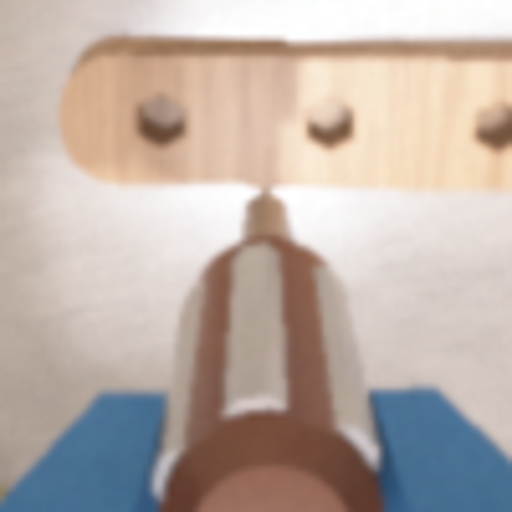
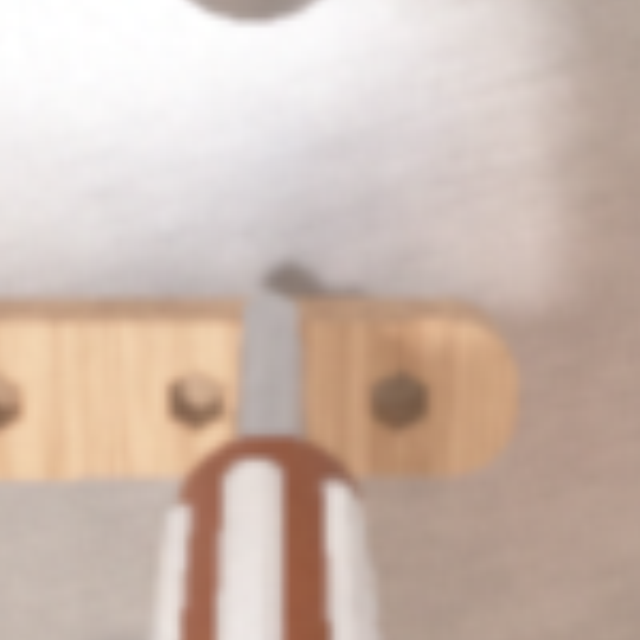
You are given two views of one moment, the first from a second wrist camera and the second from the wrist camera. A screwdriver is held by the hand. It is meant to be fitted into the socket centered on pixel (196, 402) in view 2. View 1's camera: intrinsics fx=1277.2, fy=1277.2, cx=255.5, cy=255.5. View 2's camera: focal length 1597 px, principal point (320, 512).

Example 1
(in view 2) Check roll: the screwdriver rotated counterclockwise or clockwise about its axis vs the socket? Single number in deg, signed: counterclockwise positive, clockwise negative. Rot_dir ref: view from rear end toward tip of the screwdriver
2
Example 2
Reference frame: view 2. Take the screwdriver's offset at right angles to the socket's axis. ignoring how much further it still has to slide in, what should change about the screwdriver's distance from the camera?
make it farther
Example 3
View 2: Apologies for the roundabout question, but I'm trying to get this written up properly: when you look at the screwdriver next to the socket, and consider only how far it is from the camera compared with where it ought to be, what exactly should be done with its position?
Move it farther from the camera
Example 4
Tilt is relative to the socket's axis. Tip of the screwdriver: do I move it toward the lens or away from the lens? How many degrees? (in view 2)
Away from the lens, 8°
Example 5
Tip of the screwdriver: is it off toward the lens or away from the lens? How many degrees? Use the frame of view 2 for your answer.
Toward the lens, 8°
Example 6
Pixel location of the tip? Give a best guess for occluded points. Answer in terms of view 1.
(266, 211)
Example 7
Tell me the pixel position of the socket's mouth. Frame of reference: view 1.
(330, 124)
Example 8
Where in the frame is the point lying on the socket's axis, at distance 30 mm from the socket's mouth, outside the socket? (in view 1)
(339, 196)
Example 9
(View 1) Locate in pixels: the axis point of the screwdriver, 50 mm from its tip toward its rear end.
(267, 314)
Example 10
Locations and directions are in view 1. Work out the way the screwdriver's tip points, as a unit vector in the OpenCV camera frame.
[0.00, -0.29, 0.96]
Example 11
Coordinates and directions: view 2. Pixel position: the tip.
(271, 317)
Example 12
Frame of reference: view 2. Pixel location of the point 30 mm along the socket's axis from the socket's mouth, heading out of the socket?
(186, 488)
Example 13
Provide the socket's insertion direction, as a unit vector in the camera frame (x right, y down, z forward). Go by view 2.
[-0.03, -0.41, 0.91]
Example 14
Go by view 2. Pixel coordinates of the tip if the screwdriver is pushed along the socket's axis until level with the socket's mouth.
(271, 306)
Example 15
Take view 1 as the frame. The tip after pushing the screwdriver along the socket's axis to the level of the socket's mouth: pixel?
(266, 199)
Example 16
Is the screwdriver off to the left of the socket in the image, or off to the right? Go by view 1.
It's off to the left.
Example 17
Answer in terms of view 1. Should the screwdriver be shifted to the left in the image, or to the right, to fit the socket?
It should be shifted to the right.
